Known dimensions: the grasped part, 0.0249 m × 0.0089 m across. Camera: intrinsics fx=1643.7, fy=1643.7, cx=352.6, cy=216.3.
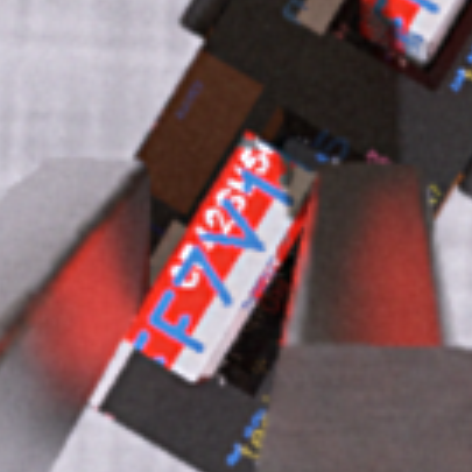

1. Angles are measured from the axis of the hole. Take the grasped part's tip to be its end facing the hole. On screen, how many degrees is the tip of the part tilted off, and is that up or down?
2°, down
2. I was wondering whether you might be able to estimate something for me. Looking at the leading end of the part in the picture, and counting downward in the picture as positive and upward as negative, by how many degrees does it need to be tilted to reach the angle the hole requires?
-2°
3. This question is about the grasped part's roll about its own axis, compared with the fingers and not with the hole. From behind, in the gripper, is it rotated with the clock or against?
with
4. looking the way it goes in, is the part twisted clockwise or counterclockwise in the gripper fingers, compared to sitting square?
clockwise
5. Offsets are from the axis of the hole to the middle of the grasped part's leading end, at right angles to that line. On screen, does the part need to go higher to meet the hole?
Yes
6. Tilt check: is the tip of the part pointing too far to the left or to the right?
left
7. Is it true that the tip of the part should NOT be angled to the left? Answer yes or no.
yes
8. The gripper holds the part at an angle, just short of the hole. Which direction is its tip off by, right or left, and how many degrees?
Left, 2 degrees
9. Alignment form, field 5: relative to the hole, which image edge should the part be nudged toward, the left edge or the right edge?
Right edge
